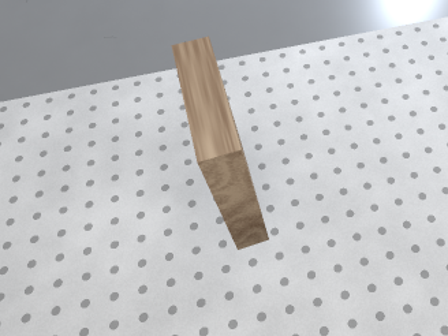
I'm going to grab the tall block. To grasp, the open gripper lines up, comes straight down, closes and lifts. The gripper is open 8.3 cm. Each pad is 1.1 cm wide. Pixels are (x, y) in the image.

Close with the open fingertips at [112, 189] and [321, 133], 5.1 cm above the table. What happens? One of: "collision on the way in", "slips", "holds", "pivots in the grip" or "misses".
holds
